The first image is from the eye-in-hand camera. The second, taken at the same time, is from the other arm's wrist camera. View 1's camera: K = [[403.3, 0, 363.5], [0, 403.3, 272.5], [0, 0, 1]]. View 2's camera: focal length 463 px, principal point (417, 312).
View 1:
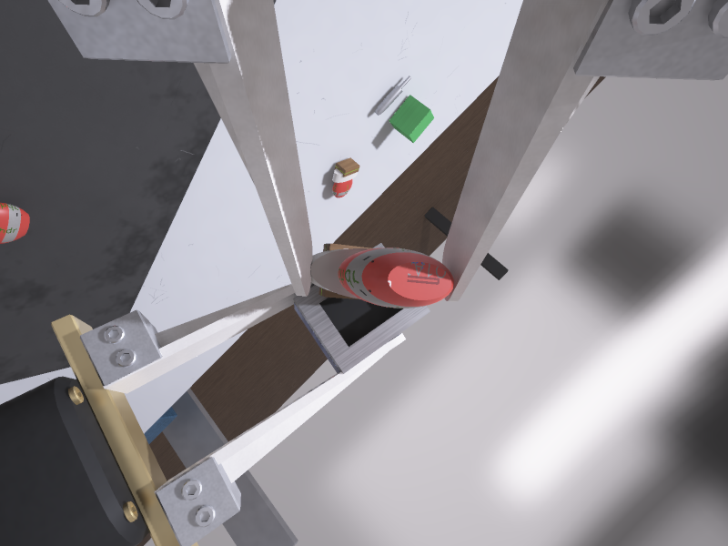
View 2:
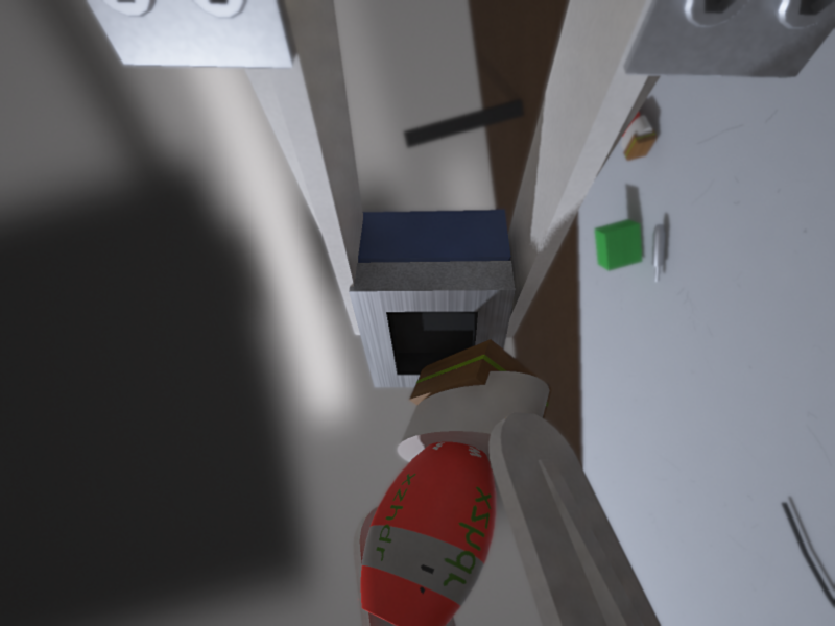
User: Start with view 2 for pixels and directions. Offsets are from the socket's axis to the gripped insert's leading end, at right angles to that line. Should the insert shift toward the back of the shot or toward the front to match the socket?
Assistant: Toward the front

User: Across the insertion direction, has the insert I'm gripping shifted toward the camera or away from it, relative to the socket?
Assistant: It has shifted away from the camera.

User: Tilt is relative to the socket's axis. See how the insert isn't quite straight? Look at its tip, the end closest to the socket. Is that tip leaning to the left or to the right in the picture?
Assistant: Right

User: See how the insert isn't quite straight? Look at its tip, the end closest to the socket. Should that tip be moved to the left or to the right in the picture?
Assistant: Left

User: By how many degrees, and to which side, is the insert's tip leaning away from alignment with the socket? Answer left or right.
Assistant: 21 degrees, right

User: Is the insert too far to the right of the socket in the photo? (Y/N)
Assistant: Y

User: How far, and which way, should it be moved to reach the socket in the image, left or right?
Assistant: 11 mm left

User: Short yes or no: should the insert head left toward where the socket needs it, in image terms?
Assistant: Yes

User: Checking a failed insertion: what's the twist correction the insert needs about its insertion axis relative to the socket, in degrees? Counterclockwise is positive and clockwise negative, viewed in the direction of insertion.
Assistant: 37°

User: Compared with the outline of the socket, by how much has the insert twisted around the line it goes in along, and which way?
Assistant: Clockwise, 37°.

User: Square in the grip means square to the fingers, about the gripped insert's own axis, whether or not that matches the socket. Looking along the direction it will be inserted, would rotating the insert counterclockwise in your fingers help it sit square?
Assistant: Yes

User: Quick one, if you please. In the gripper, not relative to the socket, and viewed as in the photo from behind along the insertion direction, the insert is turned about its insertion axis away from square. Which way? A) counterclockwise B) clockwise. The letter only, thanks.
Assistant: B
